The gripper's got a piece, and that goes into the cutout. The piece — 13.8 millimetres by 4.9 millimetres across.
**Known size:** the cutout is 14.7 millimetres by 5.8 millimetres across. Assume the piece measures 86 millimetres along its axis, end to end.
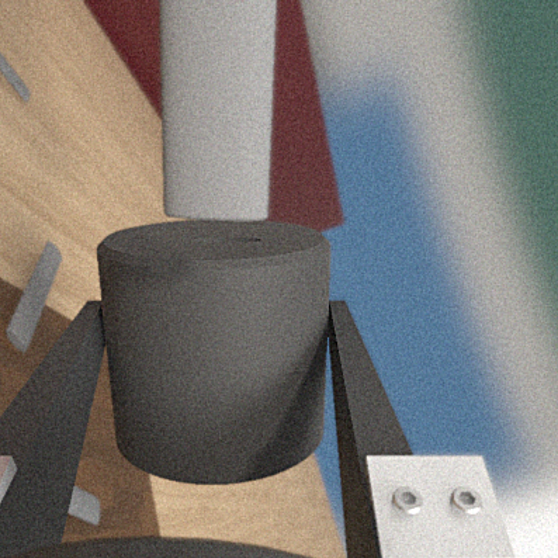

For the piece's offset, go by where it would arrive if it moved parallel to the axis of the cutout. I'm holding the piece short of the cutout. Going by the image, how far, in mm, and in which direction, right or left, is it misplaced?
2 mm, left
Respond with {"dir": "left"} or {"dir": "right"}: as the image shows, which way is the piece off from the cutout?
{"dir": "left"}
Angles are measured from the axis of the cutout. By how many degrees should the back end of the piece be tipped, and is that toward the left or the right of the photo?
2°, toward the left.
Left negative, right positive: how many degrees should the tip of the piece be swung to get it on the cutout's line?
2°
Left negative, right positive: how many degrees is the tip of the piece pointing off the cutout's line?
-2°
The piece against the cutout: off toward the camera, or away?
toward the camera
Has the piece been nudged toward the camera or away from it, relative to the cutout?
Toward it
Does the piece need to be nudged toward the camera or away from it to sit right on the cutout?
Away from it
